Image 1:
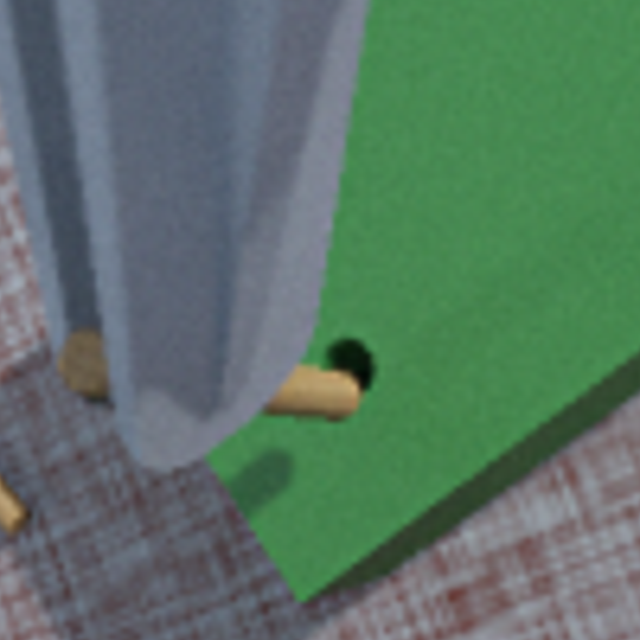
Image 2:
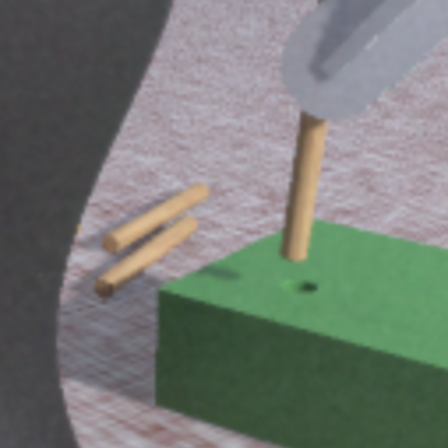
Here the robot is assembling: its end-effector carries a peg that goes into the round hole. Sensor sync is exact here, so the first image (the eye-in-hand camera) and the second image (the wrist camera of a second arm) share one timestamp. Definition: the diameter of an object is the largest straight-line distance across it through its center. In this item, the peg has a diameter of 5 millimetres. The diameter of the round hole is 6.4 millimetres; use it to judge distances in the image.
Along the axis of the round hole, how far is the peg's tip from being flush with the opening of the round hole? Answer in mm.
7 mm
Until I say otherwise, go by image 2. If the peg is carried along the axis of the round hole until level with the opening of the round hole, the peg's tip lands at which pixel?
(290, 292)
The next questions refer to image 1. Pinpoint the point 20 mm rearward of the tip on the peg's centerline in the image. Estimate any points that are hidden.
(255, 385)
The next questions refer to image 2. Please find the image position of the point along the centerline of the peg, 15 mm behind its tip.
(304, 179)
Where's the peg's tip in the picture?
(292, 256)
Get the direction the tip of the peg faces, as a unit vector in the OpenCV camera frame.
[-0.14, 0.95, 0.26]
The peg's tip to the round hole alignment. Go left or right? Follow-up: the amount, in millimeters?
Right, 2 mm
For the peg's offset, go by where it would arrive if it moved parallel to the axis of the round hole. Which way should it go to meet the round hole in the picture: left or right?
Right
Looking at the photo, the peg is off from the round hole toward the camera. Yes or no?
Yes
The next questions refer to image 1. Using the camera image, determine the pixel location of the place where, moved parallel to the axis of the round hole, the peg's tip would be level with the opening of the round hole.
(367, 395)
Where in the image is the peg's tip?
(338, 397)
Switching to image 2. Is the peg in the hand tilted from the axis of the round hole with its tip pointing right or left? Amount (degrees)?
Left, 6°
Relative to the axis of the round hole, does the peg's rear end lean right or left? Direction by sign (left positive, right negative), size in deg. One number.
-6
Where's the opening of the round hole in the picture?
(299, 285)
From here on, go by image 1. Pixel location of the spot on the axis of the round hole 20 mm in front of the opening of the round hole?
(255, 373)
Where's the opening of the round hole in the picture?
(346, 369)
